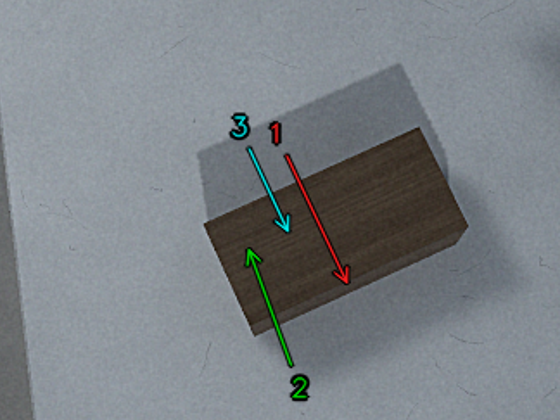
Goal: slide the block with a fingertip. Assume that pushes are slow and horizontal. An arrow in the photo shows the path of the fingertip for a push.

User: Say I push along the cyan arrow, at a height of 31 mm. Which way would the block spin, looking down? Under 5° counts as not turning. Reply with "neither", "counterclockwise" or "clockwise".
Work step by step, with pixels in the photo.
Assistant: The push goes from (249, 148) to (287, 230).
In the photo, it goes mostly down.
The center of mass is at (334, 234).
The push's line passes left of the center of mass.
Pushing down, left of the center of mass, turns it counterclockwise.
Answer: counterclockwise
